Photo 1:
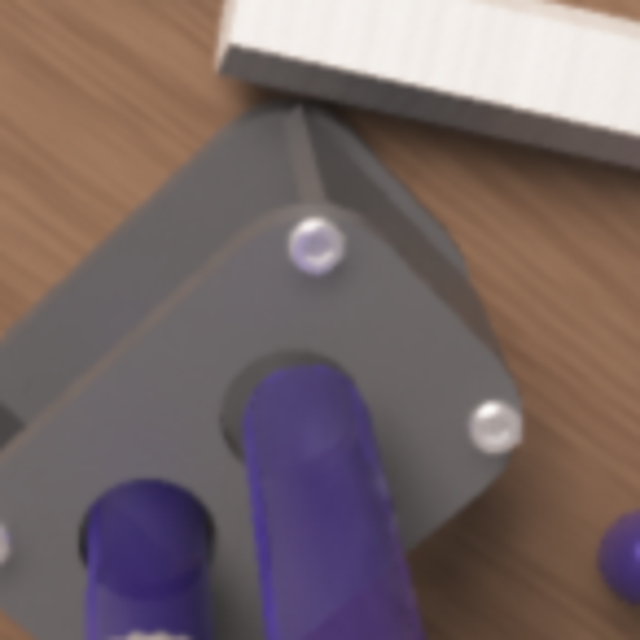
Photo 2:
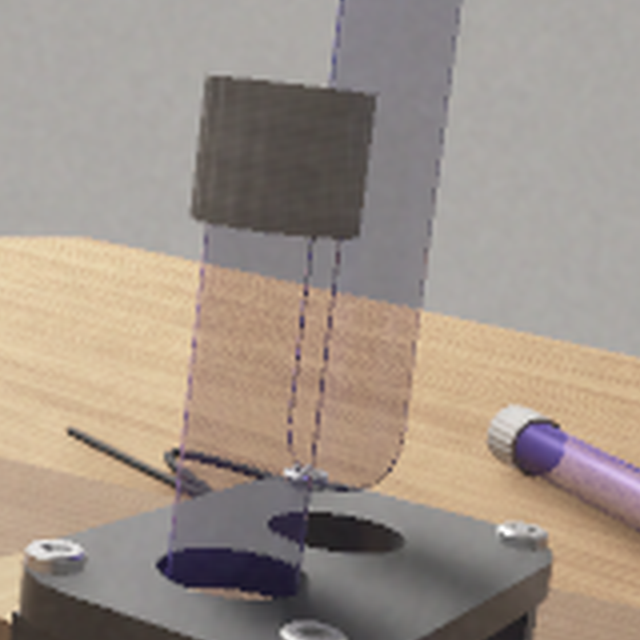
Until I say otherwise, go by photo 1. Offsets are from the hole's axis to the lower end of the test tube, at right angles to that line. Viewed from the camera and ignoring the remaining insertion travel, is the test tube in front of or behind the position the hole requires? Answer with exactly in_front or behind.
in_front
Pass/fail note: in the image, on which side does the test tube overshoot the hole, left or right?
Right
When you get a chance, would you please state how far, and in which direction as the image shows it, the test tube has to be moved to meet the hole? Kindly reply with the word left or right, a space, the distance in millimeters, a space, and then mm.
left 1.4 mm
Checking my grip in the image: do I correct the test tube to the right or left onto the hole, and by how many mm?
Left, 1.4 mm
